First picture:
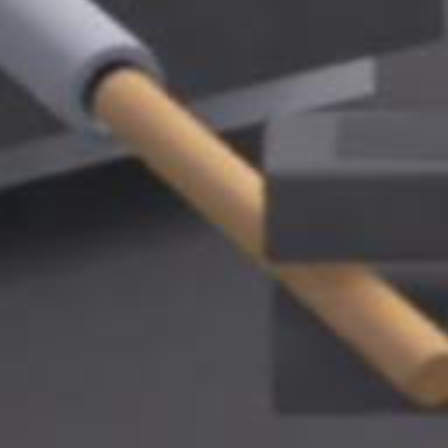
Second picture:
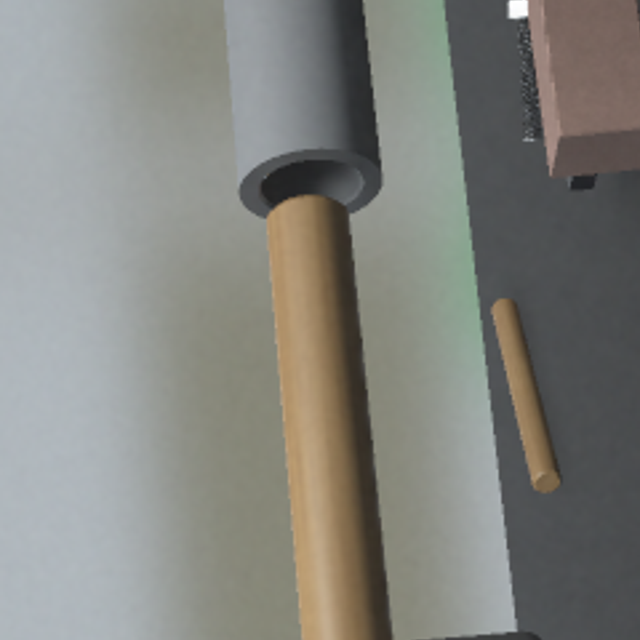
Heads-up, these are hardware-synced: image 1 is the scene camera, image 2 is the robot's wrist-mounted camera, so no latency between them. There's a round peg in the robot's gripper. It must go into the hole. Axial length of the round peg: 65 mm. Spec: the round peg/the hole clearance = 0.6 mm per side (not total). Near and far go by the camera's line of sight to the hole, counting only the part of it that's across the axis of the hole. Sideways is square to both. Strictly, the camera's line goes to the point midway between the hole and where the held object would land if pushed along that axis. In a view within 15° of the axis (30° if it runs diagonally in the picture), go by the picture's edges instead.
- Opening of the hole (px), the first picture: (115,94)
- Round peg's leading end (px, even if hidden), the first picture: (120,98)
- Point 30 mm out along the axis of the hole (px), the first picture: (257,216)
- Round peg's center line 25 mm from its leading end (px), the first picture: (237,200)
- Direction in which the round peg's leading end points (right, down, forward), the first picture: [-0.56, -0.46, 0.69]
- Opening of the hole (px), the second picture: (310,187)
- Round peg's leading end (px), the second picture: (307,212)
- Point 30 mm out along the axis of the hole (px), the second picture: (347,580)
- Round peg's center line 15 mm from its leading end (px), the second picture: (325,402)
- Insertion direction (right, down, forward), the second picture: [-0.07, -0.94, 0.32]
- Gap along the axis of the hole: 1.8 mm
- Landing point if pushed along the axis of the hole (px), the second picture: (305,190)
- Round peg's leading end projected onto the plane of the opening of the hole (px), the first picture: (112,91)
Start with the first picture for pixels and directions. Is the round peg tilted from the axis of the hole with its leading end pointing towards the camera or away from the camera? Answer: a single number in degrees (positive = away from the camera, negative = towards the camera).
0
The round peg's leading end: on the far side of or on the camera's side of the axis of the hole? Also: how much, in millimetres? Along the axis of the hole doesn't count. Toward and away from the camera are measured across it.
0.5 mm to the camera's side
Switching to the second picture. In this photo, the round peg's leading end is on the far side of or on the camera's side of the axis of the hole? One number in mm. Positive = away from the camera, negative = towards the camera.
+0.3
